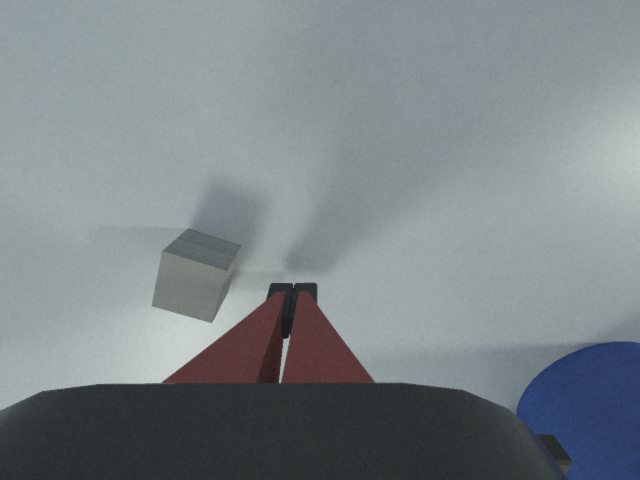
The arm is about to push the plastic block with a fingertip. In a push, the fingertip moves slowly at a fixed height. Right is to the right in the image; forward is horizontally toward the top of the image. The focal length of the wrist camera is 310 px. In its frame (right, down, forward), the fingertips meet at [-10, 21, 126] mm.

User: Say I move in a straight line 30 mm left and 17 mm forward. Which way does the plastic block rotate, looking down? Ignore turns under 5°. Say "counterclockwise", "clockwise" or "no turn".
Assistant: counterclockwise

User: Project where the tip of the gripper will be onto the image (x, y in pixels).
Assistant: [213, 253]

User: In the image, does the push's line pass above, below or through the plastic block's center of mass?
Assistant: Above it
